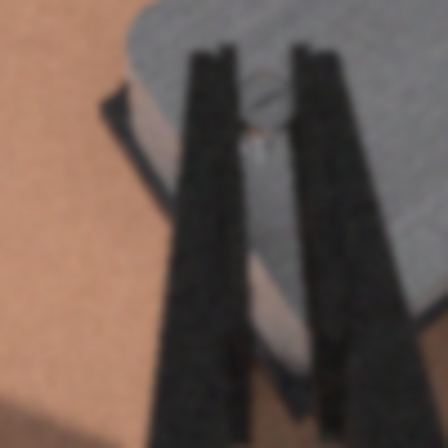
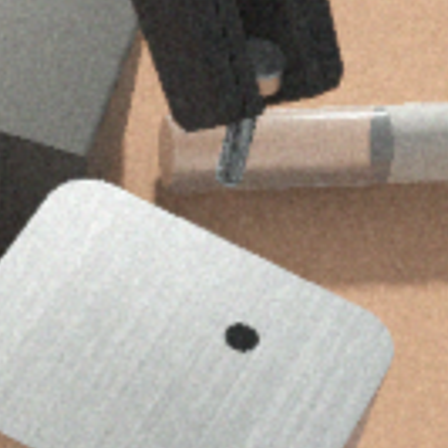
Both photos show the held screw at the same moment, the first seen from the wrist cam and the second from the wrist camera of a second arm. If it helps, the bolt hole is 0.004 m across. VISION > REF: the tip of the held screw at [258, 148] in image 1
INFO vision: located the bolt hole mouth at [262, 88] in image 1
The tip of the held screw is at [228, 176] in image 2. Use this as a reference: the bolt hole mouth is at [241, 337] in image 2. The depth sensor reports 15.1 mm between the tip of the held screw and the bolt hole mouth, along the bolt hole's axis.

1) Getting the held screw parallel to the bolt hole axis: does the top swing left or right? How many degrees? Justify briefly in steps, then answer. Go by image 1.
Tip at [258, 148]
10 mm back along its center line: [262, 124]
If it were straight, that would be at [262, 124]
The difference has a component of 0.0 px left
At about 10.01 px/mm, that's 0.0 / 10.01 = 0.0 mm
Its top leans asin(0.0 / 10) = 0° that way
So: 0°

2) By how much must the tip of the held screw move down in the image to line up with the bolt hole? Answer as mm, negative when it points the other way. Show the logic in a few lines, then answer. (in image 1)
Tip at [258, 148], bolt hole at [262, 88]
Gap along the axis ≈ 15.1 mm
Pushed straight in, it lands at [252, 181]
Its miss has a component of 93.4 px down in the image
Scale that way ≈ 8.84 px/mm
Offset = 93.4 / 8.84 = 10.6 mm
So: -10.6

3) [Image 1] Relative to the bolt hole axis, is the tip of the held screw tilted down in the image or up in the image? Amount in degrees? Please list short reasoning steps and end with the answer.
Tip at [258, 148]
10 mm back along its center line: [262, 124]
If it were straight, that would be at [262, 124]
The difference has a component of 0.0 px up in the image
At about 10.11 px/mm, that's 0.0 / 10.11 = 0.0 mm
Its top leans asin(0.0 / 10) = 0° that way
So: 0°

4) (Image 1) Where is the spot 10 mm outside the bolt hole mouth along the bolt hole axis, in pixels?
[266, 63]

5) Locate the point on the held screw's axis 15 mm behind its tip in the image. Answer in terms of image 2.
[253, 79]

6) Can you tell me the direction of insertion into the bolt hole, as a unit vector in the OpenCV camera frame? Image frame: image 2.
[-0.10, 0.57, 0.82]

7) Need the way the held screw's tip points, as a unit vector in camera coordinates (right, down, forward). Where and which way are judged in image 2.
[-0.10, 0.57, 0.82]

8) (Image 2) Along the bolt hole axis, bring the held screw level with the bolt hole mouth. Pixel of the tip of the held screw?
[205, 264]

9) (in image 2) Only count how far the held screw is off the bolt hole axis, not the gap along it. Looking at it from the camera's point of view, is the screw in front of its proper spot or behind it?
behind

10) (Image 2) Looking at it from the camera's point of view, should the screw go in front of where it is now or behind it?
front

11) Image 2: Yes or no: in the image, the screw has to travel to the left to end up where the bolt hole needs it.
No

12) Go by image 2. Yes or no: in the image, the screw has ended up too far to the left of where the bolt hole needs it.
Yes
